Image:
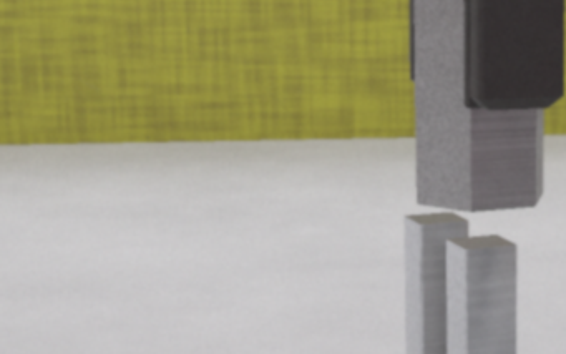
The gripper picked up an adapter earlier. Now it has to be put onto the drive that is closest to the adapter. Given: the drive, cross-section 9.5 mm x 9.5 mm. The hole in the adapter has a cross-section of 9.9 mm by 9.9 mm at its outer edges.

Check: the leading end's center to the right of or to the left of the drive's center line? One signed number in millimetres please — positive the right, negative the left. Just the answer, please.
0
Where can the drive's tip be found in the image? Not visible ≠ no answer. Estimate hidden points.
(481, 241)
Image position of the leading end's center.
(481, 199)
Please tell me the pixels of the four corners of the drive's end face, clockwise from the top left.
(445, 238), (496, 234), (518, 244), (465, 250)
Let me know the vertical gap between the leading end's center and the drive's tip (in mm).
7 mm
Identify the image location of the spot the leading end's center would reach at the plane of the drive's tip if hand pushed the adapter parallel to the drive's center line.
(481, 241)
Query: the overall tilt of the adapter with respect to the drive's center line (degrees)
0.0°
